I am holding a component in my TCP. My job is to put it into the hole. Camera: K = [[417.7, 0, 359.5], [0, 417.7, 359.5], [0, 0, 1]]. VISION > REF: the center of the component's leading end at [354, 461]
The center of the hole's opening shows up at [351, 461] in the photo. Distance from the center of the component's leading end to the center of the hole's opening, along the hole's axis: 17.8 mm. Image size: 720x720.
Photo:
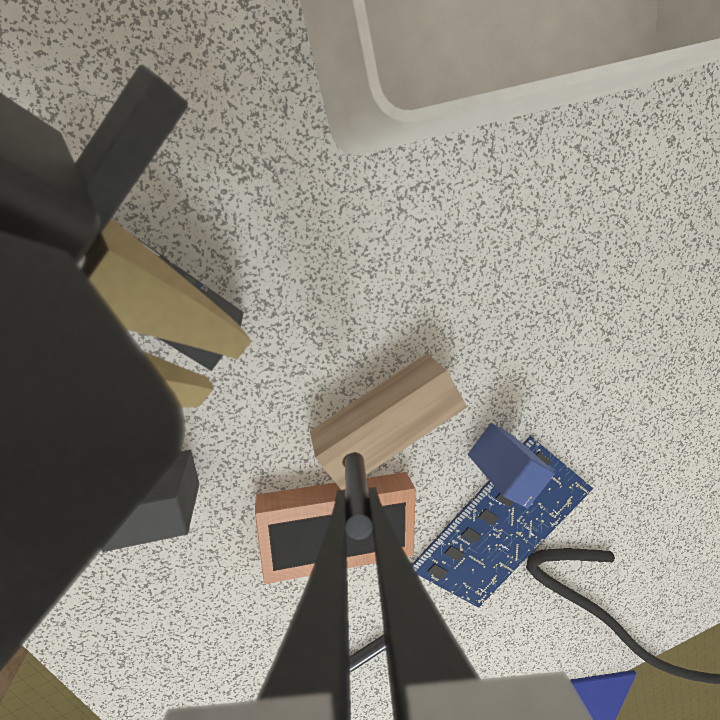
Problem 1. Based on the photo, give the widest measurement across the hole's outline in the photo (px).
19
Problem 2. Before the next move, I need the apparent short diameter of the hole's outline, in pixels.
15
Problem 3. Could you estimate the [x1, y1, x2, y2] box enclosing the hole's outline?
[342, 453, 360, 469]
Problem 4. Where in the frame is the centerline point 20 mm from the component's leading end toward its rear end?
[356, 485]
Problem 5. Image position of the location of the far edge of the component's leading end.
[357, 469]
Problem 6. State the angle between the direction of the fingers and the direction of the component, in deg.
0
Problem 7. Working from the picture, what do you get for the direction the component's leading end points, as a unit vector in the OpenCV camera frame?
[-0.04, -0.15, 0.99]
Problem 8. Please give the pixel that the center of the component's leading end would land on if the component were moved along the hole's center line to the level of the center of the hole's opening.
[345, 437]
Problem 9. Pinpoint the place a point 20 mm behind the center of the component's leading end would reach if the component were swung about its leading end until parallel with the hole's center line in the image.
[367, 494]
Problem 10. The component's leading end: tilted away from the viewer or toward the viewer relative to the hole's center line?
away
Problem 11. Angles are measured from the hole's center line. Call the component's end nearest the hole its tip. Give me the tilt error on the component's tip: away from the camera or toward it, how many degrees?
Away from the camera, 13°
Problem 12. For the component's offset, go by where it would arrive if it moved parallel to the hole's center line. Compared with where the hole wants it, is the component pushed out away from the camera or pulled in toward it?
Pulled in
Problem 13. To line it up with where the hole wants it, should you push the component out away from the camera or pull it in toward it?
Push out
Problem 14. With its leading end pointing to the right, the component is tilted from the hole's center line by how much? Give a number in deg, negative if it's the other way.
7
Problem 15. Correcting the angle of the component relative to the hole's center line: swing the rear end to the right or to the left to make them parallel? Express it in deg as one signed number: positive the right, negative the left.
7
